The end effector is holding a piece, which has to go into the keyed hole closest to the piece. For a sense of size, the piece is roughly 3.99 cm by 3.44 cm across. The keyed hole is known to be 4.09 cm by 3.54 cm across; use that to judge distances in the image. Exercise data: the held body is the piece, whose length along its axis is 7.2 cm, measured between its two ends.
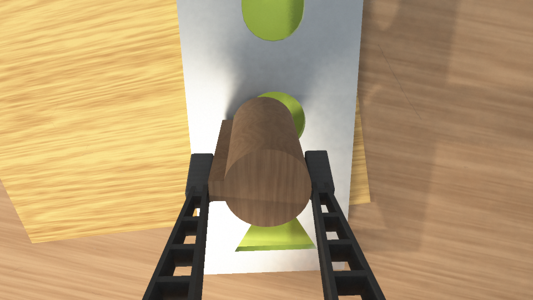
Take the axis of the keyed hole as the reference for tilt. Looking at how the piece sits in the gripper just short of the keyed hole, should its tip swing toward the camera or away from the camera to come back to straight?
Its tip should swing 2° away from the camera.
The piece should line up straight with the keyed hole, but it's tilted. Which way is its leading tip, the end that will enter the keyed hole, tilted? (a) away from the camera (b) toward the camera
b
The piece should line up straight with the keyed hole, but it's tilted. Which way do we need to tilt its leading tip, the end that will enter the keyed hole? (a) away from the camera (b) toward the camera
a
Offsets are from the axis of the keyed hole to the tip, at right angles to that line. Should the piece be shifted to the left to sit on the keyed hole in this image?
No
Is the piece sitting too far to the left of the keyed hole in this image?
Yes
